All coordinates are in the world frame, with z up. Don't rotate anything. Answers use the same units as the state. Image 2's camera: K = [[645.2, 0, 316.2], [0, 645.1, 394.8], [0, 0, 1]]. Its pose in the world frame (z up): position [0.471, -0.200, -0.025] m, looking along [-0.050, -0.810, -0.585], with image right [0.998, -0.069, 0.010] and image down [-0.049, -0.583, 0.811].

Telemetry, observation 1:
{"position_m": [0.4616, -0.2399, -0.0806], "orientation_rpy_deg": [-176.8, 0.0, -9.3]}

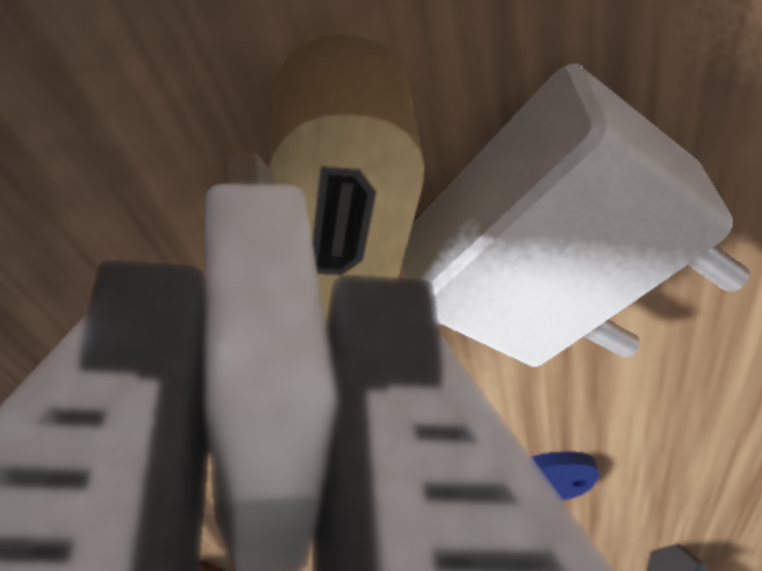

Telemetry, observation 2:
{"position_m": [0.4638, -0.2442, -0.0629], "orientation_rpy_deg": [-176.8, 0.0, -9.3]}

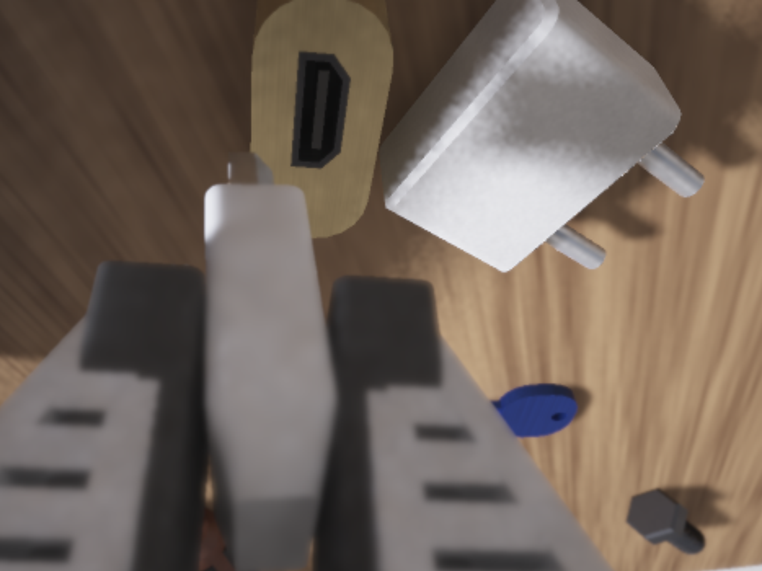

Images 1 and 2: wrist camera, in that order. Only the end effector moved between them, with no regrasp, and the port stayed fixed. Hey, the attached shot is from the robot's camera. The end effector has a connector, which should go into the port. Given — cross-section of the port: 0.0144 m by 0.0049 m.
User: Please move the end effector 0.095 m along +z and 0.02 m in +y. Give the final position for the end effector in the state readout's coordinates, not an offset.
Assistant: [0.4638, -0.2242, 0.0321]

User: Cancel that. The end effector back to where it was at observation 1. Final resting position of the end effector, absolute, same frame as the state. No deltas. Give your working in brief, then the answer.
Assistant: Now at [0.4638, -0.2442, -0.0629]
Move by [-0.0022, 0.0043, -0.0177]
x: 0.4638 - 0.0022 = 0.4616
y: -0.2442 + 0.0043 = -0.2399
z: -0.0629 - 0.0177 = -0.0806
Final answer: [0.4616, -0.2399, -0.0806]
